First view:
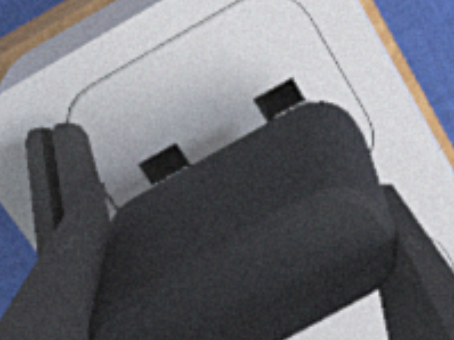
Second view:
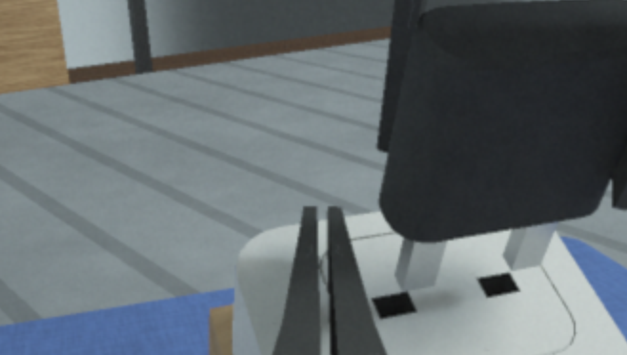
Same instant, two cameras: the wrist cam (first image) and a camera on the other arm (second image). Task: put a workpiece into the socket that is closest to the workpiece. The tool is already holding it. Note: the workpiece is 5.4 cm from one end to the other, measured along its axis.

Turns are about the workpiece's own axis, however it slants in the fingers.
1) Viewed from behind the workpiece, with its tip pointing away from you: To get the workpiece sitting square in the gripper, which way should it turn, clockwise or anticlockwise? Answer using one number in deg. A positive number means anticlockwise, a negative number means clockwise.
-31
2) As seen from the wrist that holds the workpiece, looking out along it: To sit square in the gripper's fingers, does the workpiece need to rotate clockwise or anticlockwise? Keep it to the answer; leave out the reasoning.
Clockwise
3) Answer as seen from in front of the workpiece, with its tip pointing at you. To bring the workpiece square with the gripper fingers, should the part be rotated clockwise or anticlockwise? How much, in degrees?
Anticlockwise, 31°
